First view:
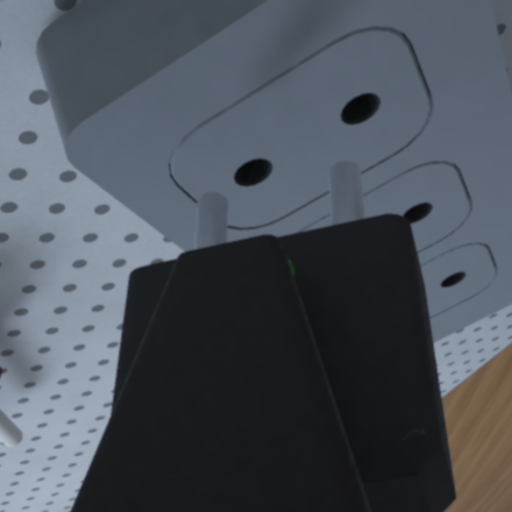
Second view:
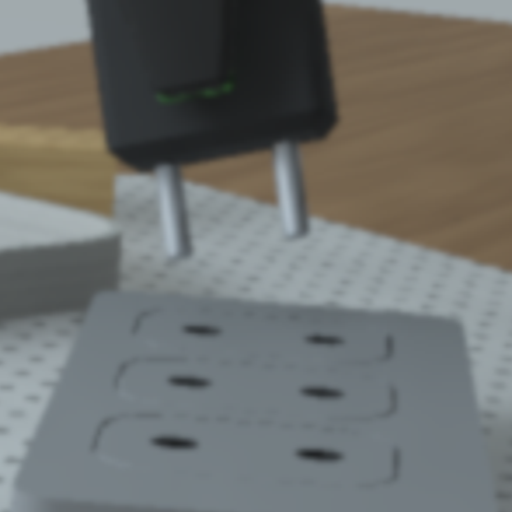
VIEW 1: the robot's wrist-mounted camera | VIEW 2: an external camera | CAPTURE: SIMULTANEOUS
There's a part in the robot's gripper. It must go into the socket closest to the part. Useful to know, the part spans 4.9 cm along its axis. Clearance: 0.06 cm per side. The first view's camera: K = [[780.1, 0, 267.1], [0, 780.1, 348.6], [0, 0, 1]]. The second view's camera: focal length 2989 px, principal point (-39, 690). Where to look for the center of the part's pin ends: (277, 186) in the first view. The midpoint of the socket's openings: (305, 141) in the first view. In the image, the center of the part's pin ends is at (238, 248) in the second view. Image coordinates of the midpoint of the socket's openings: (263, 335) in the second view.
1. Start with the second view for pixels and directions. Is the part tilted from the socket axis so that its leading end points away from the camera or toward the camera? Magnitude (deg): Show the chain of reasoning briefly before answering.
If it were straight, the part would be seen about 80° from end-on
It's seen about 98° from end-on
Its tail end leans 98 - 80 = 18° away from the camera, so its leading end points toward the camera
So: Toward, 18°

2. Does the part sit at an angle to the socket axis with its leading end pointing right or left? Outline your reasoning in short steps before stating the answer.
Leading end at (238, 248)
20 mm back along its center line: (221, 121)
If it were straight, that would be at (249, 119)
The difference has a component of 28.4 px left
At about 6.41 px/mm, that's 28.4 / 6.41 = 4.4 mm
Its tail end leans asin(4.4 / 20) = 13° that way, so its leading end points right
So: Right

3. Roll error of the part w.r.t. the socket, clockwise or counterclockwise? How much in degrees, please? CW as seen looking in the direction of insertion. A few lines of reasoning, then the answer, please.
Across its leading end, its midline runs from (167, 261) to (310, 235)
Matched to the socket, that would run from (165, 260) to (312, 237)
So it's rolled about 9° clockwise
So: Clockwise, 9°

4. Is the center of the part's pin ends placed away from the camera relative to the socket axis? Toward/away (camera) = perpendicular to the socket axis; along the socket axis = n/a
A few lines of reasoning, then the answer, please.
The second view: leading end at (238, 248), socket at (263, 335)
The first view: leading end at (277, 186), socket at (305, 141)
Let g be the gap along the axis, d the offset away from the second view's camera, and s the offset to the right in the second view
s ≈ -4.9 mm
In the second view it looks 13.1 mm out along the axis: 0.98 g + 0.2 d = 13.1
In the first view it looks 3.6 mm out along the axis: 0.81 g - 0.59 d - 0.07 s = 3.6
Solving: g = 11.3 mm, d = 10.0 mm
So: Yes
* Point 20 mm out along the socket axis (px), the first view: (354, 245)
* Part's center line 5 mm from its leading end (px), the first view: (277, 212)
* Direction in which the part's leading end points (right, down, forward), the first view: [0.00, -0.82, 0.57]
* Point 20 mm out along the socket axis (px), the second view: (274, 205)
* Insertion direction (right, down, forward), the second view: [-0.06, 0.95, 0.32]
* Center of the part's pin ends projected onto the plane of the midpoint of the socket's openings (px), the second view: (232, 320)
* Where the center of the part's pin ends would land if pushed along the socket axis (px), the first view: (251, 125)

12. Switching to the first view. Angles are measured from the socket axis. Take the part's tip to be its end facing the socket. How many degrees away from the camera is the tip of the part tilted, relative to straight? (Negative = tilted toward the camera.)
15°
